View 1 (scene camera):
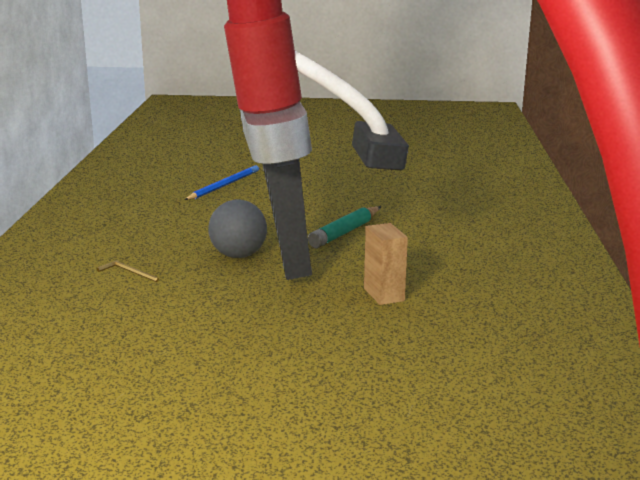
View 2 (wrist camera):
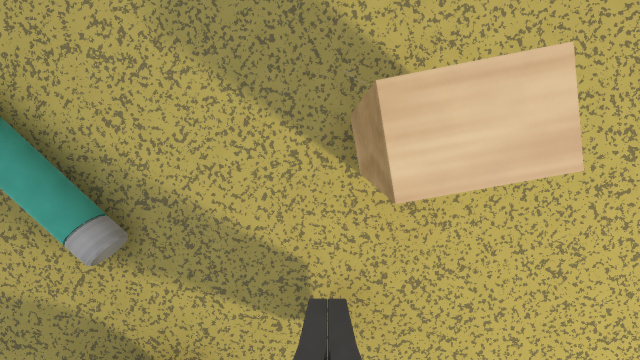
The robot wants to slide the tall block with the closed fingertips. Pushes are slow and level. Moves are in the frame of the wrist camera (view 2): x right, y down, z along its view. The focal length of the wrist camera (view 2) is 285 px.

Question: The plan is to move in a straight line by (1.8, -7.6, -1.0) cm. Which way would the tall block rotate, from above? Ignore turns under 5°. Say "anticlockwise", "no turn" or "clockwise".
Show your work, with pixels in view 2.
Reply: The push goes from (327, 324) to (379, 125).
In view 2, it goes mostly up.
The center of mass is at (425, 133). Projected to the push's height, it's at (408, 135).
The push's line passes left of the center of mass.
Pushing up, left of the center of mass, turns it clockwise.
Answer: clockwise
